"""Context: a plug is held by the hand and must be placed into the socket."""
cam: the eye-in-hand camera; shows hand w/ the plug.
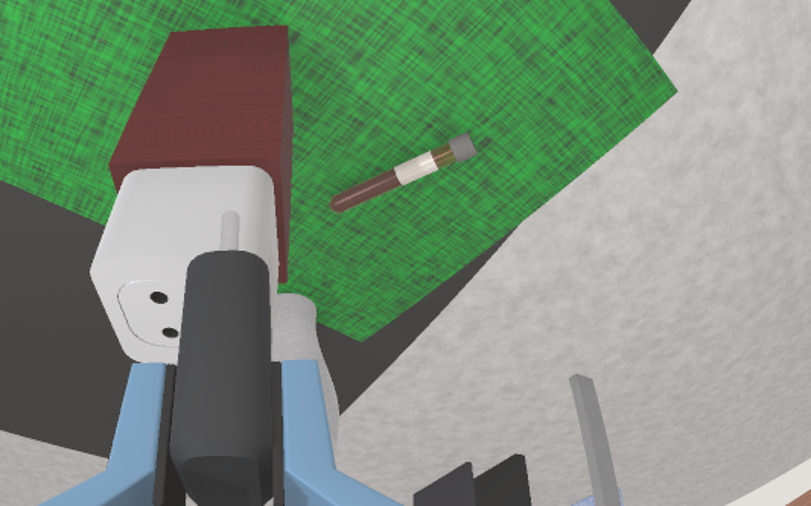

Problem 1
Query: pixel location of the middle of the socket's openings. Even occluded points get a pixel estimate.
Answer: [164, 316]
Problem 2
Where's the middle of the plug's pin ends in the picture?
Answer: [233, 243]
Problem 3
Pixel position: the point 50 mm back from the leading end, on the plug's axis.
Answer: [227, 416]
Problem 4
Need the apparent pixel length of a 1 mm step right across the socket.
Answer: 3.0
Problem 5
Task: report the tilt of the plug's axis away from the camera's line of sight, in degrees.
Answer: 44°
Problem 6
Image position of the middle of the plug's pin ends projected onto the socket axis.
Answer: [160, 336]
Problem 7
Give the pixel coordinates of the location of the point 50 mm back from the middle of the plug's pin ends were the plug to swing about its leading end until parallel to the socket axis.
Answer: [208, 415]
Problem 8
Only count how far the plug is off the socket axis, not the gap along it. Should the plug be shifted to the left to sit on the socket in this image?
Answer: Yes
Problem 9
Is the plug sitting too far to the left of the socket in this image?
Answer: No
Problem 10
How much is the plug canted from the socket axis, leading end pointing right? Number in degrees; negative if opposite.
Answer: -4
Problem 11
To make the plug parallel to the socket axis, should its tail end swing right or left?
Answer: Left
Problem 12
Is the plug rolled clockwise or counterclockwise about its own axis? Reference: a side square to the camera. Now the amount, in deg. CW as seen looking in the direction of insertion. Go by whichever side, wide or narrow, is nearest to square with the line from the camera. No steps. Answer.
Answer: Counterclockwise, 6°
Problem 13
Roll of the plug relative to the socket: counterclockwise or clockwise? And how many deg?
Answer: Clockwise, 2°
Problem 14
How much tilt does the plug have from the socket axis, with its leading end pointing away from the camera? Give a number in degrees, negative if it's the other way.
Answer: 1
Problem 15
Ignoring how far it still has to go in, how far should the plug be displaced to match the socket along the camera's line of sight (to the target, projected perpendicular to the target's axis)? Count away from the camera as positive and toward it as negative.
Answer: +48.2 mm
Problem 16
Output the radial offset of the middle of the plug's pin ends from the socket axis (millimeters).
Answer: 50.7 mm
